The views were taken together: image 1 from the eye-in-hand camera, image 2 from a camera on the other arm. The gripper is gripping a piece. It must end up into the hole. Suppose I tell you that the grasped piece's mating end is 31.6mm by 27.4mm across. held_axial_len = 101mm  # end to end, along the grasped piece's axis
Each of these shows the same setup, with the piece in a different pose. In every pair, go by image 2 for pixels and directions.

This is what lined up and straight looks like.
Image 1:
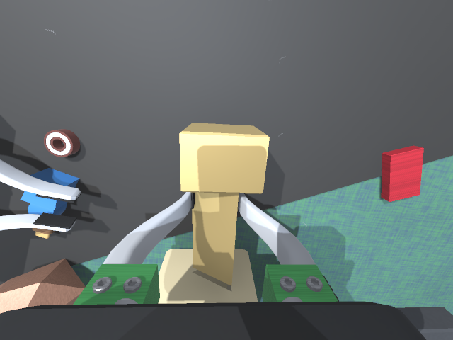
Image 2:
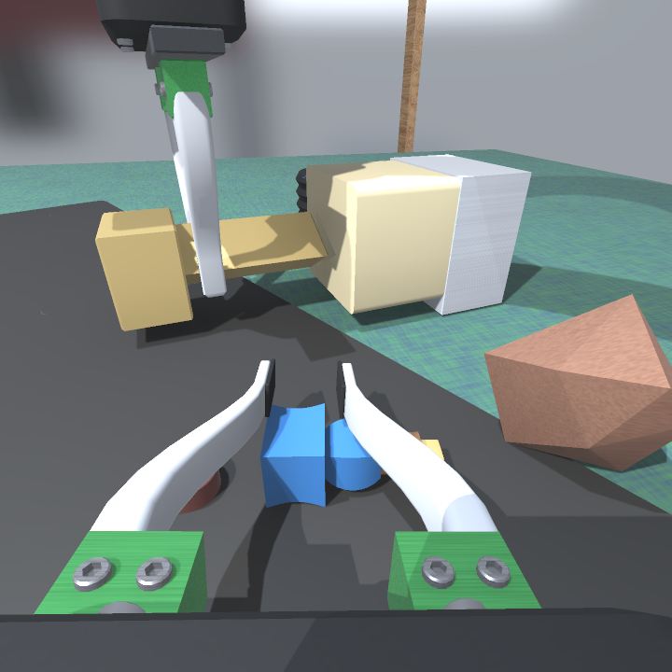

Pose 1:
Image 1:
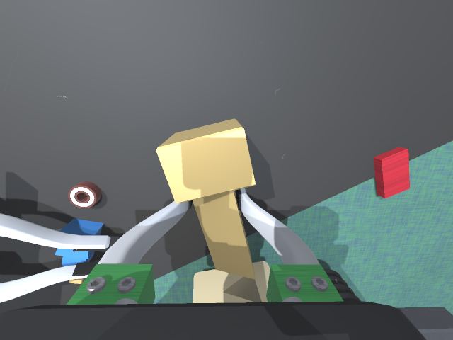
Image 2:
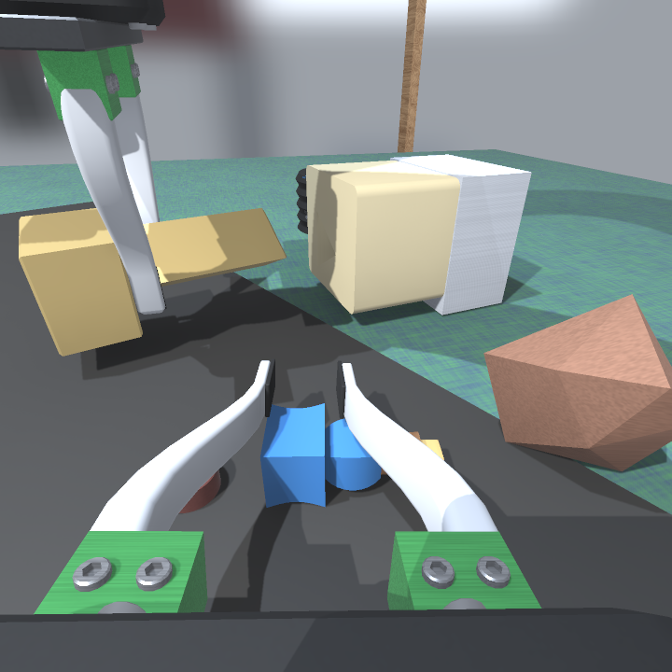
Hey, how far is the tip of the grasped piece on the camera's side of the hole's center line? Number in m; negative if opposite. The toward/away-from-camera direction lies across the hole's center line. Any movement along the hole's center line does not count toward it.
0.005

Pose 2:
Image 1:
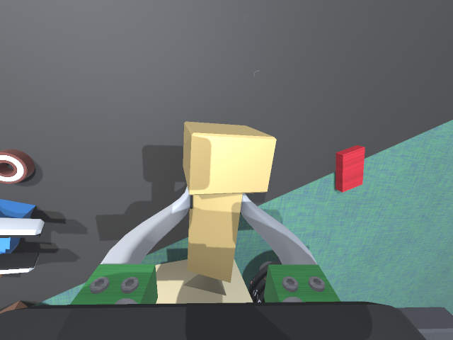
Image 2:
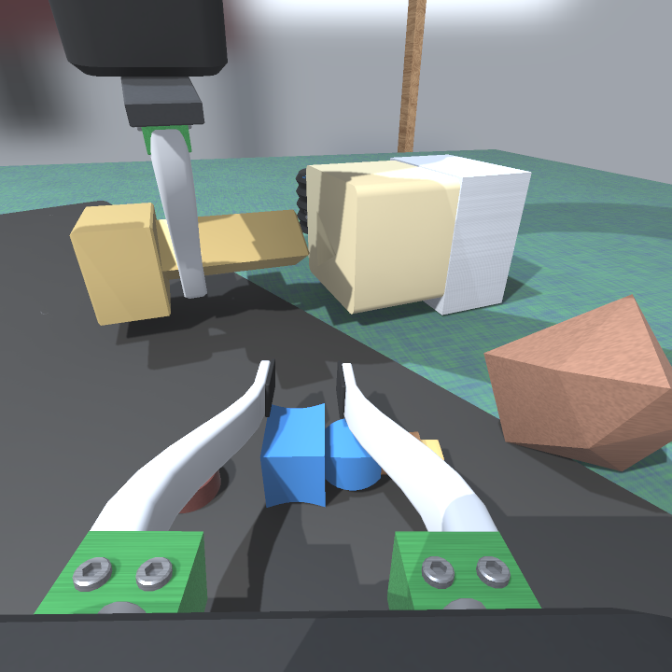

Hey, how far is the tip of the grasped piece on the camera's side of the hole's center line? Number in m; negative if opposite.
-0.002

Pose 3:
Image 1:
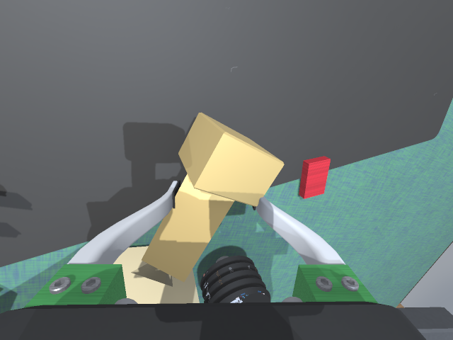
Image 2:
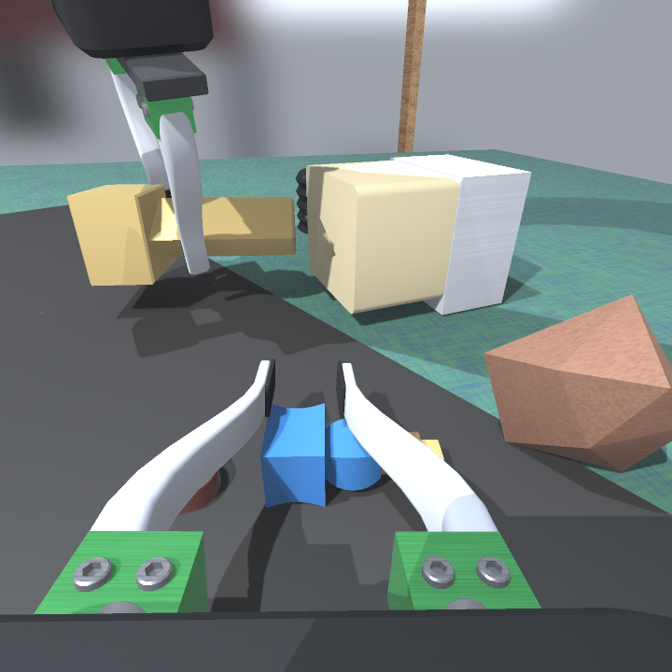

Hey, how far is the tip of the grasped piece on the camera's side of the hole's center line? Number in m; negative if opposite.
-0.002

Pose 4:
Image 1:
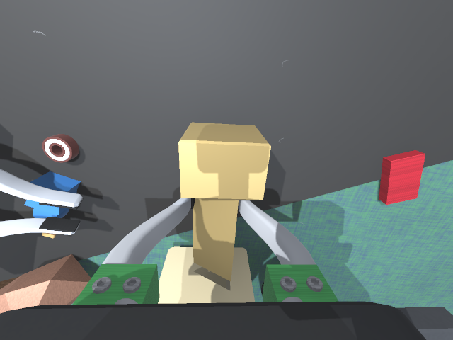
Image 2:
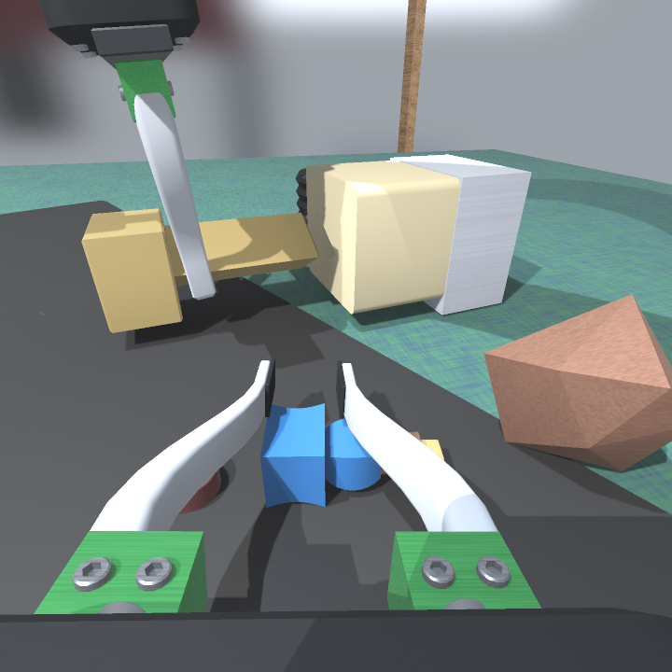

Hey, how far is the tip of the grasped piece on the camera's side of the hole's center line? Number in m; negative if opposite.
0.000
